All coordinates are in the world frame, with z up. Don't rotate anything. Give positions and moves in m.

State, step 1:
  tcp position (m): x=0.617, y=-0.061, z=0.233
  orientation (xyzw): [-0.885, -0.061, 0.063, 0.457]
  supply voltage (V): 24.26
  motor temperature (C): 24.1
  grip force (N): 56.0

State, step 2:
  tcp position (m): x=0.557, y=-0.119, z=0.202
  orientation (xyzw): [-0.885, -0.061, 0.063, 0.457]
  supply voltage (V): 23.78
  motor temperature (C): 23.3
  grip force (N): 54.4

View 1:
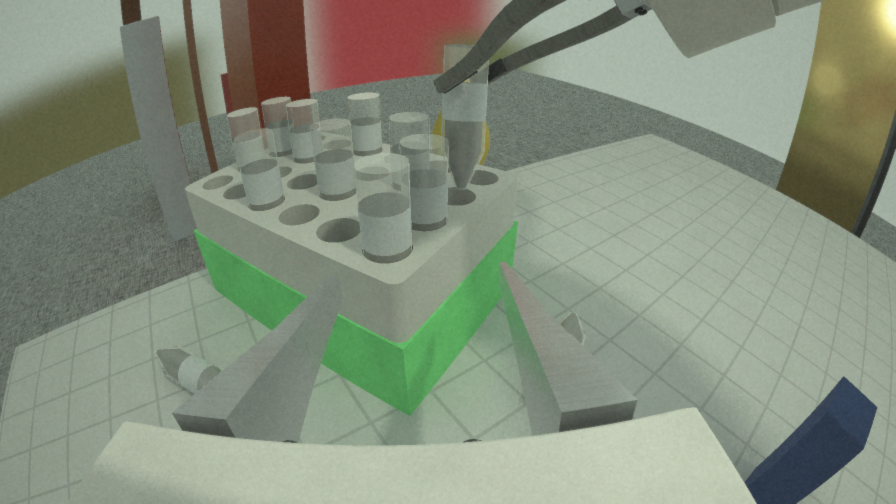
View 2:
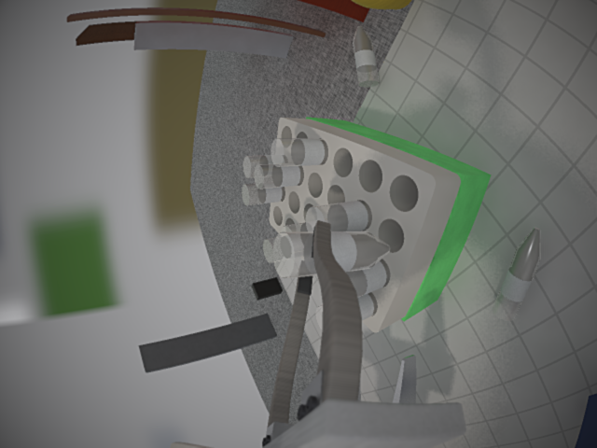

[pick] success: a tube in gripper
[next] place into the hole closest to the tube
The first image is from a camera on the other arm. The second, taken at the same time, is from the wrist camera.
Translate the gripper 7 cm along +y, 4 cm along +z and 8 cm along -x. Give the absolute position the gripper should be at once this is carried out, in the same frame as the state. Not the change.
x=0.477, y=-0.049, z=0.242
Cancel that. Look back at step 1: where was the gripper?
x=0.617, y=-0.061, z=0.233
